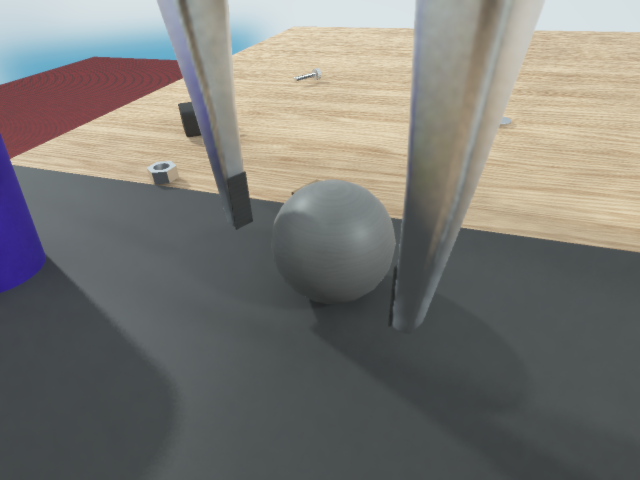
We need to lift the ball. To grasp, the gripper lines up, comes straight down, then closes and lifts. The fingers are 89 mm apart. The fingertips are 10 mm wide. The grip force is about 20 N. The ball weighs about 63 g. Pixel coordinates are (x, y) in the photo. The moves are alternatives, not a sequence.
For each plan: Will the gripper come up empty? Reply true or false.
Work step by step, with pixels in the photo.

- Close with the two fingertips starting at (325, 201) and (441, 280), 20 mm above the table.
Way in: clear.
The fingers overlap it by 27 mm from their tips.
They meet a corner or a slope.
That's too steep for friction to hold.
Answer: true

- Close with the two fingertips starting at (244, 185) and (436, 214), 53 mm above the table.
Way in: clear.
The fingers overlap it by 5 mm from their tips.
They meet a corner or a slope.
That's too steep for friction to hold.
Answer: true

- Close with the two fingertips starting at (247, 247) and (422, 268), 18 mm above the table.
Way in: clear.
The fingers overlap it by 40 mm from their tips.
Width at the pads: 58 mm
Once gripped, the pads press on it head-on.
Weight: about 63 g
Center of mass: (332, 241), 1 mm horizontally from the middle of where it's gripped
The pads can hold that.
Answer: false
